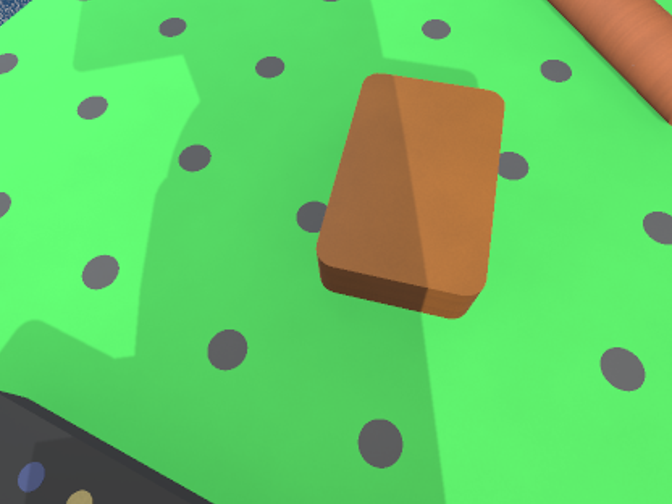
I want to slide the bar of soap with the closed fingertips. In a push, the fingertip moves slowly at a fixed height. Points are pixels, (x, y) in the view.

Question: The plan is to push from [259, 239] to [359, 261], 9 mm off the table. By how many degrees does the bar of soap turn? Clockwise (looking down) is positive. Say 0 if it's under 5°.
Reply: -23

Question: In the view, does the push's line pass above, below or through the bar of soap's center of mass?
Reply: Below it

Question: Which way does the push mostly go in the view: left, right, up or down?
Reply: right
